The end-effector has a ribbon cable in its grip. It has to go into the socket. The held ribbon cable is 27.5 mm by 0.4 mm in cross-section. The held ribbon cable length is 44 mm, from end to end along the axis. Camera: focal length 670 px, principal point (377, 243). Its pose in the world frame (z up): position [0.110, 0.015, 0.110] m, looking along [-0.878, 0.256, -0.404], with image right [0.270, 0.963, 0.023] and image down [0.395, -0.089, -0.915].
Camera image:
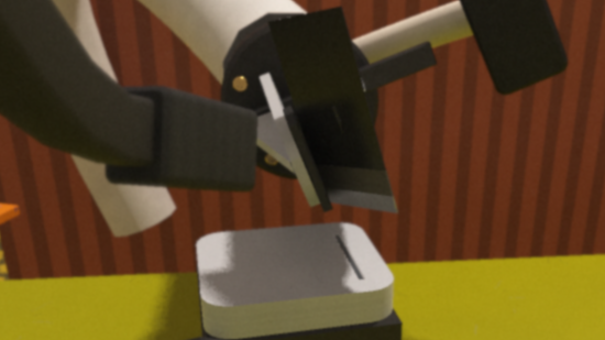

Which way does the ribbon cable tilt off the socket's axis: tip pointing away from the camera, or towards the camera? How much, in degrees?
Towards, 1°

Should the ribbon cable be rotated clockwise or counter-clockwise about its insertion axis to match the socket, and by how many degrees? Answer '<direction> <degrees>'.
clockwise 26

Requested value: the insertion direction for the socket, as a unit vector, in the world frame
[0.00, 0.00, -1.00]

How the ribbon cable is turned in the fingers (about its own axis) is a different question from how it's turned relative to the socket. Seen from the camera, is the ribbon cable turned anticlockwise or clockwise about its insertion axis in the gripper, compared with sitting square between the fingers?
Anticlockwise

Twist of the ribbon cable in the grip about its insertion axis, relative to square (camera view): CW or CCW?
CCW

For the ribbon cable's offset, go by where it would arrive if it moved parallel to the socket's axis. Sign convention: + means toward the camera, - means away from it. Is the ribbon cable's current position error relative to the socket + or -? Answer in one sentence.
The error is +.

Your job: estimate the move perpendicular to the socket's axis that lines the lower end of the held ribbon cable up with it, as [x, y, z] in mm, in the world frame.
[-9.9, -0.1, 0.0]

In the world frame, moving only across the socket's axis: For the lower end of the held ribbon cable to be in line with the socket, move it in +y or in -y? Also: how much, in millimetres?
-y, 0.1 mm

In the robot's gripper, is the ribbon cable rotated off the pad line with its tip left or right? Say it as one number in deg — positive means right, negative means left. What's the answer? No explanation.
-5

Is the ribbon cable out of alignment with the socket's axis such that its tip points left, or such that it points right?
Right

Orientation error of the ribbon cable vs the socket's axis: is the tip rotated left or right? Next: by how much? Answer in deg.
Right, 16°

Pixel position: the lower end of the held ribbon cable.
(358, 206)

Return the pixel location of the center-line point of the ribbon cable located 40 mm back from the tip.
(308, 35)

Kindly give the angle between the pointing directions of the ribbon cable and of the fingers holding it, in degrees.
91°

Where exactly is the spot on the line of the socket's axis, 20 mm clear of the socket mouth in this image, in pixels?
(348, 181)

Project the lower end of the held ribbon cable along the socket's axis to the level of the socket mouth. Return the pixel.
(357, 271)
